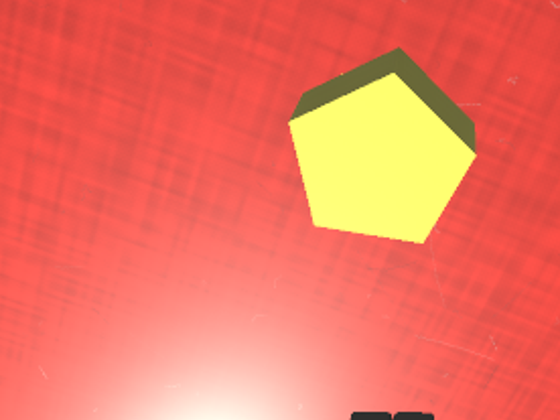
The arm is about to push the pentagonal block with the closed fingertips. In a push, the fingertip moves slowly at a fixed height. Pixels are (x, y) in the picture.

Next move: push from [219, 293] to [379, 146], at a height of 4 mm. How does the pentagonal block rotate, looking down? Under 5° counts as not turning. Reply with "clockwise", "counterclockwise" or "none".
none
